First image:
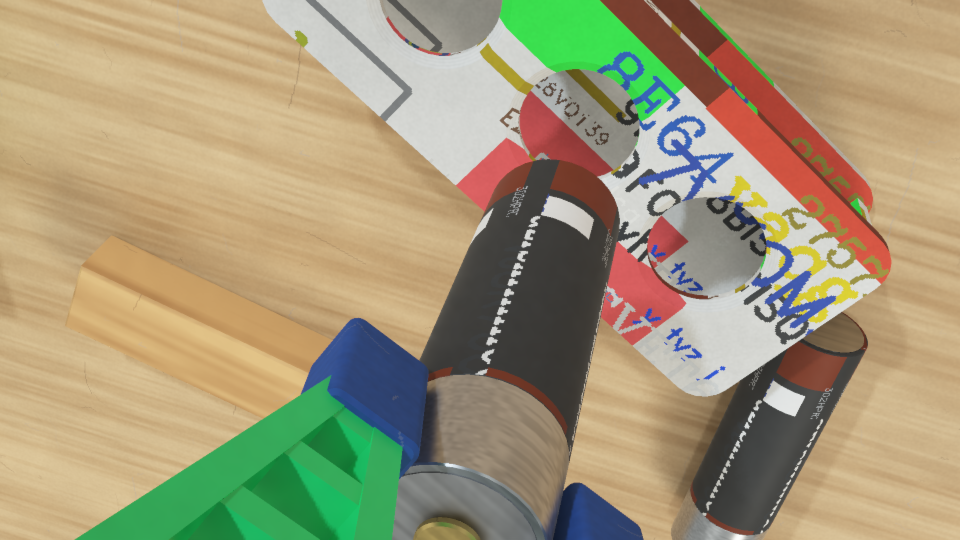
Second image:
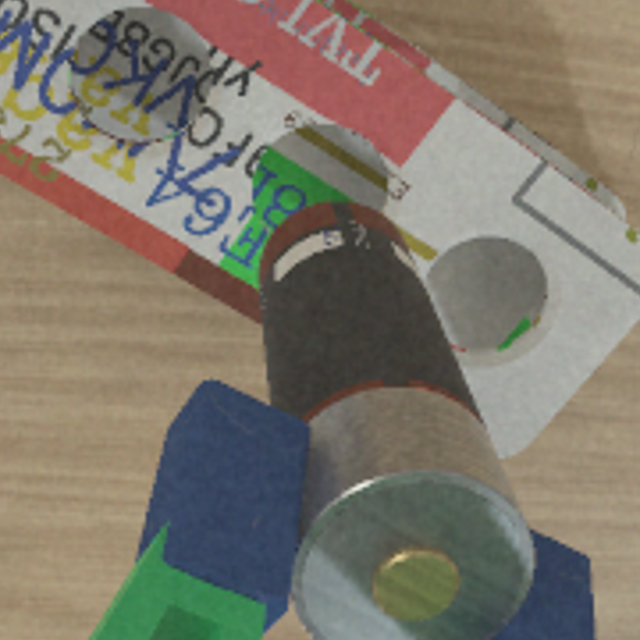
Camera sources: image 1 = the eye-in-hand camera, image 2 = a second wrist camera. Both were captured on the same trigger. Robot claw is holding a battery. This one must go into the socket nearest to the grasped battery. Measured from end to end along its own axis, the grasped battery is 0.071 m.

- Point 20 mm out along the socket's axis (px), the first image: (565, 176)
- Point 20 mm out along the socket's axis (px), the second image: (328, 237)
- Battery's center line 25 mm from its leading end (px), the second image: (354, 350)

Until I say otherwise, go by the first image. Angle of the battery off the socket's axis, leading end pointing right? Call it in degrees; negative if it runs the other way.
+1.5
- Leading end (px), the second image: (334, 272)
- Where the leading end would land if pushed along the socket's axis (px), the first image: (576, 133)
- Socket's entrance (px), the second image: (321, 192)
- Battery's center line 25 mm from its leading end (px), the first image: (525, 304)

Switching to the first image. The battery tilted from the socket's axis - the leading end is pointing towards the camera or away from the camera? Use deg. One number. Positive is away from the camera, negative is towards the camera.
-2.1

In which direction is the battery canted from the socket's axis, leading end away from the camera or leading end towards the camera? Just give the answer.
Towards

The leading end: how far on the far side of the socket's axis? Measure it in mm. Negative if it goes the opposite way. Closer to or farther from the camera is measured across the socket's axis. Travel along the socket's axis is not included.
+0.5
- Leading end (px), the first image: (553, 217)
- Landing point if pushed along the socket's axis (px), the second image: (321, 189)
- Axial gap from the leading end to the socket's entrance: 34.3 mm
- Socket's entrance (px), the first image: (577, 130)
